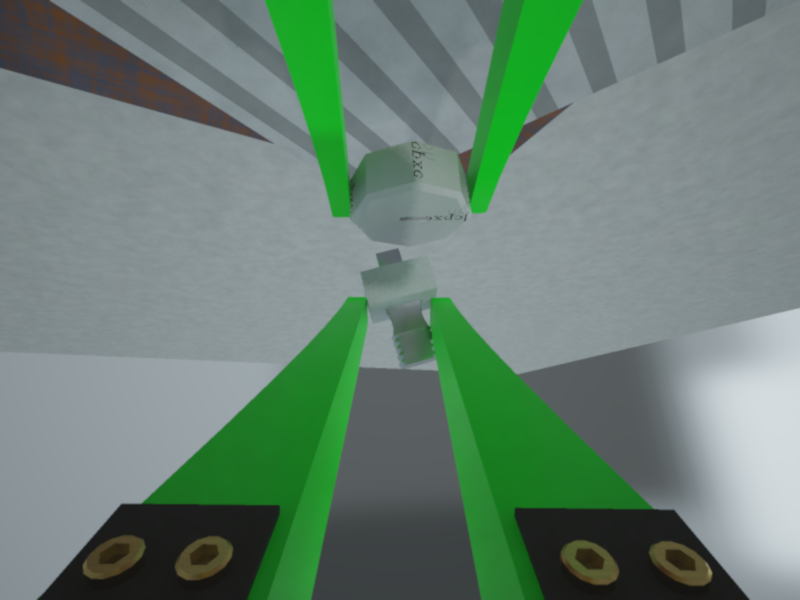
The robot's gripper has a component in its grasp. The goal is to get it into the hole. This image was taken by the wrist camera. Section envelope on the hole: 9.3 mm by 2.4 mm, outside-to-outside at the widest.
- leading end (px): (387, 251)
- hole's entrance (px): (414, 219)
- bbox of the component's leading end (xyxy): [376, 247, 398, 255]
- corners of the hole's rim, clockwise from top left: (400, 217), (428, 217), (427, 220), (400, 221)
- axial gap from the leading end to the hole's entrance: 5.1 mm
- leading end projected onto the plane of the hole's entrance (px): (386, 238)
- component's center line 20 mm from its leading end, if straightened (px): (389, 304)
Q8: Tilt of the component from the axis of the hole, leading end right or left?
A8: left
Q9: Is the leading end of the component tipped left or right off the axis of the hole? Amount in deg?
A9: 12 degrees left
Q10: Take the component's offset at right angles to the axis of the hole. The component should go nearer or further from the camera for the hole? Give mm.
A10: Nearer, 12.7 mm.
